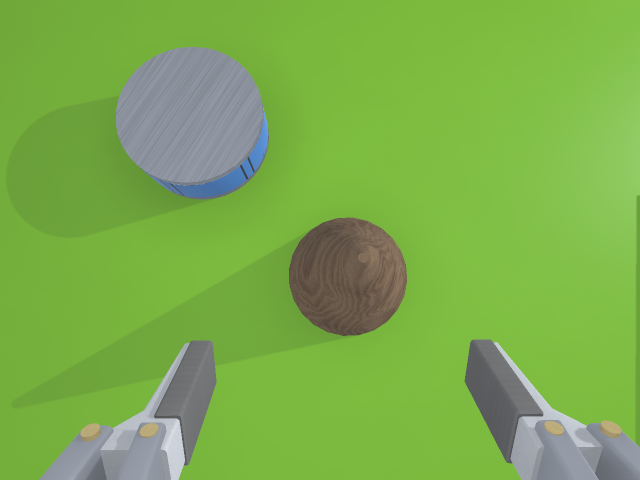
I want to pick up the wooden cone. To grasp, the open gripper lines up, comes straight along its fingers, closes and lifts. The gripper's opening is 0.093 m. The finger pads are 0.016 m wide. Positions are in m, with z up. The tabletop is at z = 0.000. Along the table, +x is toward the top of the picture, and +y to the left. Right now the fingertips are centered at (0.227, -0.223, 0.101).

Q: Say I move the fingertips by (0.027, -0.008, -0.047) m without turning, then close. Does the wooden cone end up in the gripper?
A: No.
